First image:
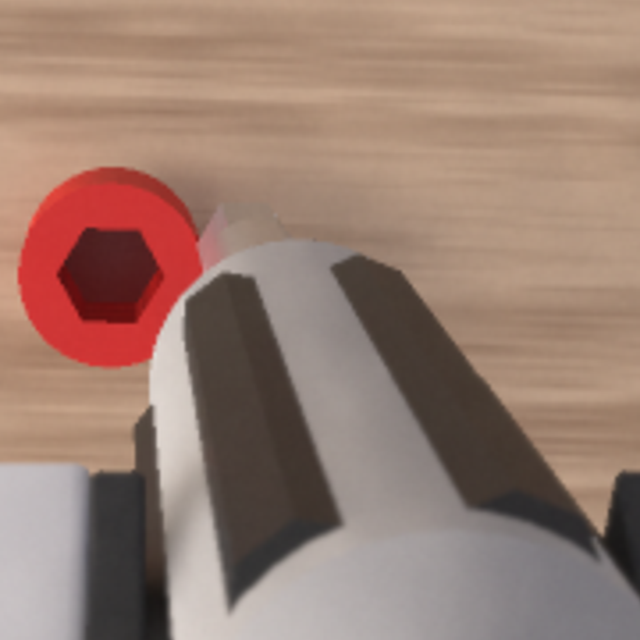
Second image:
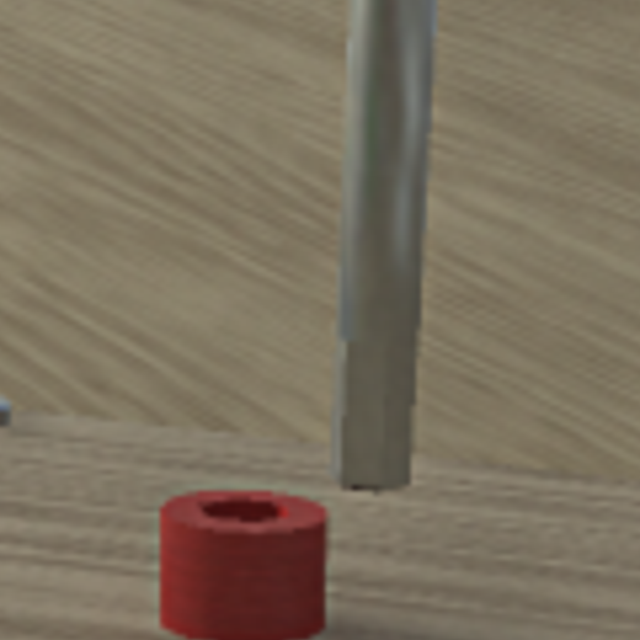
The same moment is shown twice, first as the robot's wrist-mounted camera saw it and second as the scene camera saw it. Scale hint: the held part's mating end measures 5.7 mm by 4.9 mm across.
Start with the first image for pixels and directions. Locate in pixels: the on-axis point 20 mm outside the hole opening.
(104, 342)
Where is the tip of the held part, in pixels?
(244, 243)
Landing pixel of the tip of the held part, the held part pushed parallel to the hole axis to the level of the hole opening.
(242, 237)
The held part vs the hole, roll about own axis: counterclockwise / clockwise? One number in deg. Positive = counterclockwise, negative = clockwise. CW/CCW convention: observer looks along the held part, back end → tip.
2
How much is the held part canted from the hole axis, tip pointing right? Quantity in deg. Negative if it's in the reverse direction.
-1
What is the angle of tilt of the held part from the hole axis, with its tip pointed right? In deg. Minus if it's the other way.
-1
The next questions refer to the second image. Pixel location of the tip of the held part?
(369, 483)
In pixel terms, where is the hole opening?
(244, 510)
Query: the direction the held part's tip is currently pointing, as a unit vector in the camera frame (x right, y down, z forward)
[-0.07, 0.92, 0.38]
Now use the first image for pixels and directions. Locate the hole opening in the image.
(110, 275)
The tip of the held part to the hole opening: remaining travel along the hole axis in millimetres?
2.1 mm
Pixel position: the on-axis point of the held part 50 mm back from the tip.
(314, 432)
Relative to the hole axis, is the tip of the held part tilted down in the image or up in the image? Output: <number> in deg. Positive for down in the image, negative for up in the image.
1
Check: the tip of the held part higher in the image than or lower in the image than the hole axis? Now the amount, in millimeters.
Higher, 2.3 mm
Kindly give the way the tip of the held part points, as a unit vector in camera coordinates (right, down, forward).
[-0.02, -0.03, 1.00]
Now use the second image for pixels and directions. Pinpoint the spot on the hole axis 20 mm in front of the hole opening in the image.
(250, 212)
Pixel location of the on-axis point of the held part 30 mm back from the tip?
(392, 28)
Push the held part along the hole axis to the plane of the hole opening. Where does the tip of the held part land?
(368, 514)
